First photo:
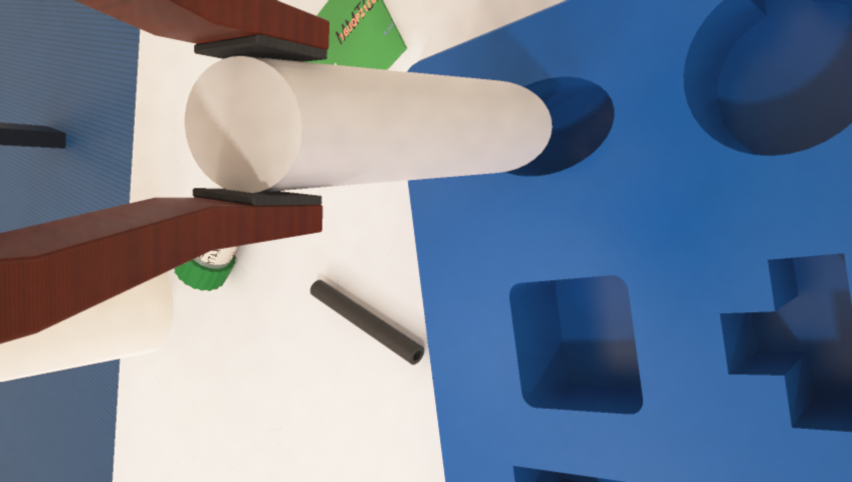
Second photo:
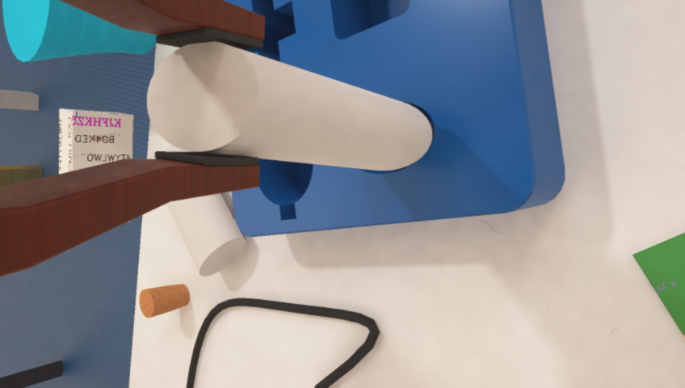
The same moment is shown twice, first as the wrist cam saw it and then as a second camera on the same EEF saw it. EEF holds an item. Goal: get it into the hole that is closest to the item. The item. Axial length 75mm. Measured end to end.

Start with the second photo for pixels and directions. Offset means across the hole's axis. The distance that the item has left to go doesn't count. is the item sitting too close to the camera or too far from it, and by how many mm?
too close to the camera, 8 mm
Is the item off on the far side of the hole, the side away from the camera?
No
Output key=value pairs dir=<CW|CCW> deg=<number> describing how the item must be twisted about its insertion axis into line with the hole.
dir=CCW deg=14
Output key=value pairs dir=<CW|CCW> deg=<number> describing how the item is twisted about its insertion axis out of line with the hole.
dir=CW deg=14
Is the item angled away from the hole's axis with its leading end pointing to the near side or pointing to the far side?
Far side
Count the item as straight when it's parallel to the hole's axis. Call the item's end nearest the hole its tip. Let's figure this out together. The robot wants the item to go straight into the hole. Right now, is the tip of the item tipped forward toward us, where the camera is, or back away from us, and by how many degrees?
Back away from us, 3 degrees.
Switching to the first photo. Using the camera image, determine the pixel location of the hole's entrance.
(542, 127)
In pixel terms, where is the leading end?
(487, 127)
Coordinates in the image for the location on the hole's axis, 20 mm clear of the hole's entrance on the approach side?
(503, 121)
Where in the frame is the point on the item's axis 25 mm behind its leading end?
(423, 127)
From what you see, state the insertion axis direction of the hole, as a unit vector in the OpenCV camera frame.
[0.65, -0.06, 0.76]
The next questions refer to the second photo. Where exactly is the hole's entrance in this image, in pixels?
(385, 138)
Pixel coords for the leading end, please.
(379, 134)
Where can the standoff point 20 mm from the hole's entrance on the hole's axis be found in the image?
(352, 136)
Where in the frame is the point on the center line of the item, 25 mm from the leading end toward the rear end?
(334, 125)
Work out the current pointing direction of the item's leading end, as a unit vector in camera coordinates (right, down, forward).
[0.61, 0.02, 0.80]
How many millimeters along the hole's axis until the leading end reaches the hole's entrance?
15 mm
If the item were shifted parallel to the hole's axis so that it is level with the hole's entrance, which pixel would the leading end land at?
(404, 136)
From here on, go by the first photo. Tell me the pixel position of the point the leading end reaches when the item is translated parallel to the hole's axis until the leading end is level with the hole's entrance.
(517, 131)
